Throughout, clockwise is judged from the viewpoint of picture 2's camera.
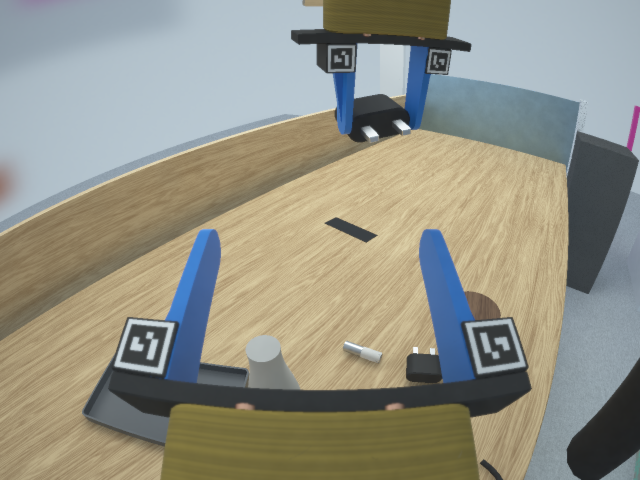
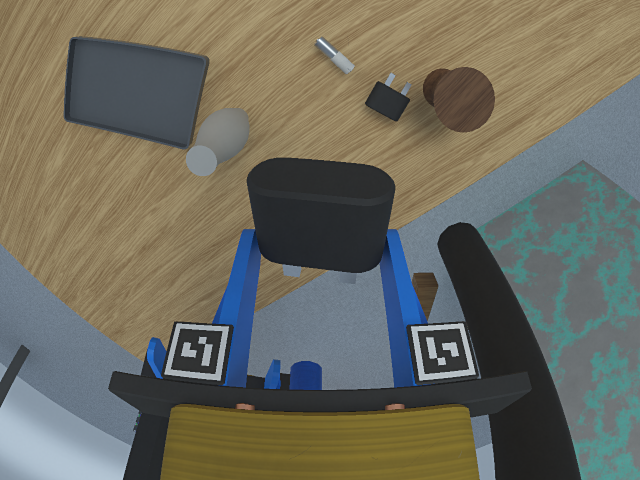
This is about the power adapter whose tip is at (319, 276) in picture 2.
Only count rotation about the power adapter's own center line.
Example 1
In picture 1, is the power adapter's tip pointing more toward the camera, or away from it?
toward
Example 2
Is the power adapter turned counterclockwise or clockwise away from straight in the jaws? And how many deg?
9° clockwise
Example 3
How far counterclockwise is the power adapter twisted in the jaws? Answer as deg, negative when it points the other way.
-9
